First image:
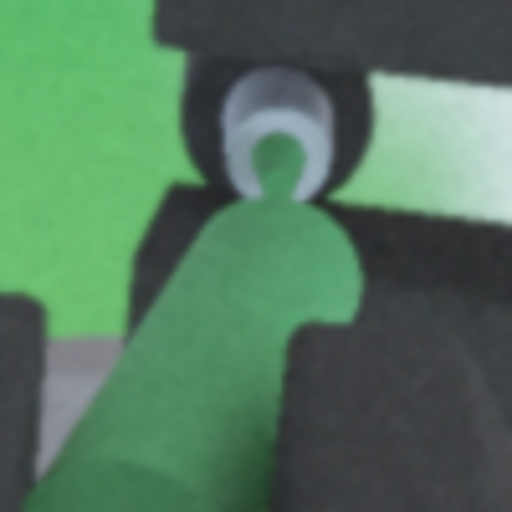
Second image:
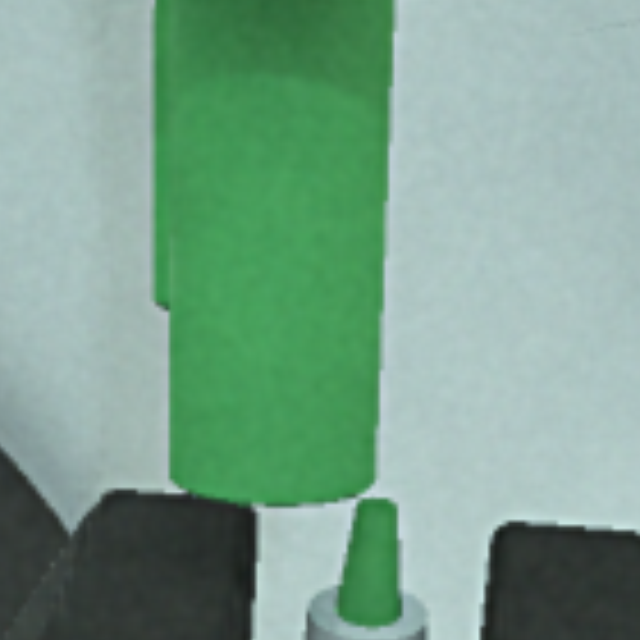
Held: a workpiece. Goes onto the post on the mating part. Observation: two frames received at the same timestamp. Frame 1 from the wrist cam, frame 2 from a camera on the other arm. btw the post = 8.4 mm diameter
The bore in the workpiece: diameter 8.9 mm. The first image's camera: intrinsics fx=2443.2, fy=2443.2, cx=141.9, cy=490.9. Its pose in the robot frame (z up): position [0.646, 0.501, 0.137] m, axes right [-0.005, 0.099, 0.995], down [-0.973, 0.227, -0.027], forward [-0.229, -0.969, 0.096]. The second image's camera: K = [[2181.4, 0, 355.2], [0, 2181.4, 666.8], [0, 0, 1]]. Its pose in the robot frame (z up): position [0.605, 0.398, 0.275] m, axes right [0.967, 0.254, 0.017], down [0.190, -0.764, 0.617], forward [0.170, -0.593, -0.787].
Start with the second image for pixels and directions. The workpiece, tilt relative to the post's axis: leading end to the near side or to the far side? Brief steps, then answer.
If it were straight, the workpiece would be seen about 65° from end-on
It's seen about 76° from end-on
Its back end leans 76 - 65 = 11° to the far side, so its leading end points to the near side
=> near side
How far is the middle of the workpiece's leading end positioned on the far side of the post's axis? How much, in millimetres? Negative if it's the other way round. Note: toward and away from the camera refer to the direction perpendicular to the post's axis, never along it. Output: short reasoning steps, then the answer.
The second image: leading end at (272, 481), post at (376, 506)
The first image: leading end at (275, 277), post at (279, 186)
Let g be the gap along the axis, d the offset away from the second image's camera, and s the offset to the right in the second image
s ≈ -6.4 mm
In the second image it looks 1.0 mm out along the axis: 0.9 g + 0.43 d + 0.01 s = 1.0
In the first image it looks -0.5 mm across the axis (right is positive): -0.99 d + 0.11 s = -0.5
Solving: g = 1.3 mm, d = -0.2 mm
=> -0.2
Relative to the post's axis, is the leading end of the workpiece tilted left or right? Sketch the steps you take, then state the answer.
Leading end at (272, 481)
20 mm back along its center line: (280, 142)
If it were straight, that would be at (290, 156)
The difference has a component of 12.3 px left
At about 17.66 px/mm, that's 12.3 / 17.66 = 0.7 mm
Its back end leans asin(0.7 / 20) = 2° that way, so its leading end points right
=> right
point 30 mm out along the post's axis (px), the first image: (283, 329)
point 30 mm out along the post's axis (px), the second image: (417, 5)
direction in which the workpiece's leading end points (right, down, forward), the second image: [-0.04, 0.94, 0.33]
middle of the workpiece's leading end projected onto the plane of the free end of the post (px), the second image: (271, 500)
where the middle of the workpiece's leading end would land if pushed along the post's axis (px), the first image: (275, 272)
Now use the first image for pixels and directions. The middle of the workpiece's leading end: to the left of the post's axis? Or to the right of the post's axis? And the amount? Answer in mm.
left, 0.4 mm
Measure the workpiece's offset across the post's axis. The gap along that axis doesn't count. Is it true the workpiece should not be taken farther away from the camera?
Yes
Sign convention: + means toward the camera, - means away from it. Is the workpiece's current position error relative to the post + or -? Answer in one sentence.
The error is -.
